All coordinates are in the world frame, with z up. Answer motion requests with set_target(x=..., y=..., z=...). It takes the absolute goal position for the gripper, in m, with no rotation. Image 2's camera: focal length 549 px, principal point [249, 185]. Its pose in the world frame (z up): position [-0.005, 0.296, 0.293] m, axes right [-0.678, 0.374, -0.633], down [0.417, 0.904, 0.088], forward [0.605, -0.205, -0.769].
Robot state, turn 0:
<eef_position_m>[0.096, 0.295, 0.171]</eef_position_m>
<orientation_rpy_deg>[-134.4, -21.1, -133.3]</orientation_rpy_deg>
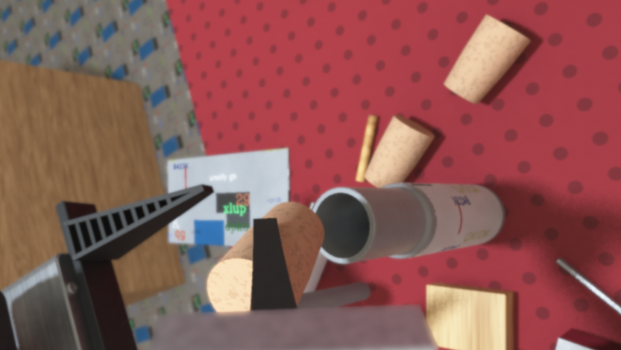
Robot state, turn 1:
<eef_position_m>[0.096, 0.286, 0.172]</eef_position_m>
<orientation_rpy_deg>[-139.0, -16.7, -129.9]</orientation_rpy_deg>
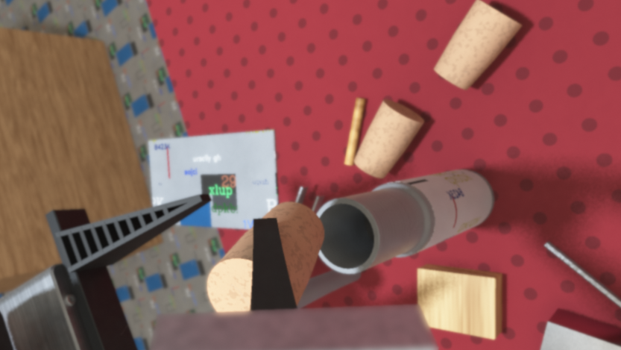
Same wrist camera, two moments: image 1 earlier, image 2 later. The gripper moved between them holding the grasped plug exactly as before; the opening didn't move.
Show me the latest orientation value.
[-139.0, -16.7, -129.9]
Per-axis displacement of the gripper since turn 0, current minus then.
[0.000, -0.009, 0.001]
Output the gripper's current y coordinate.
0.286
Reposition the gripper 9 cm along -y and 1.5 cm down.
set_target(x=0.096, y=0.196, z=0.157)
